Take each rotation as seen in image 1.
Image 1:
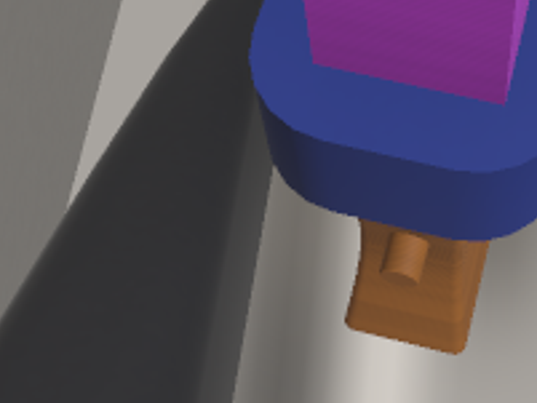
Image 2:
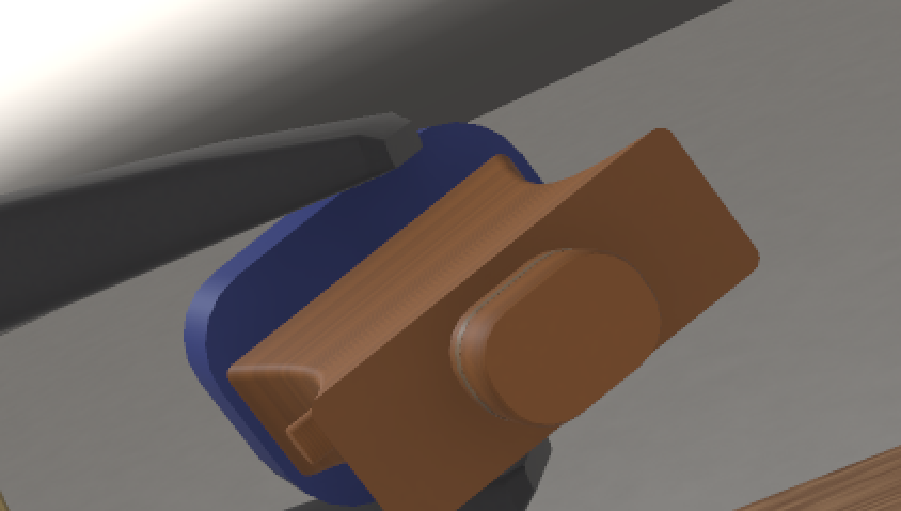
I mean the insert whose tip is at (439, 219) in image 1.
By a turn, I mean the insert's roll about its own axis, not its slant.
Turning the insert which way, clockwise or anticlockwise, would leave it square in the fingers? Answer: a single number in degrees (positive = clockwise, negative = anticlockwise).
-14
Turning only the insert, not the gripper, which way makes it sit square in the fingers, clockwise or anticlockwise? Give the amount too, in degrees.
anticlockwise, 14°
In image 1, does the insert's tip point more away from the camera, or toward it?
away
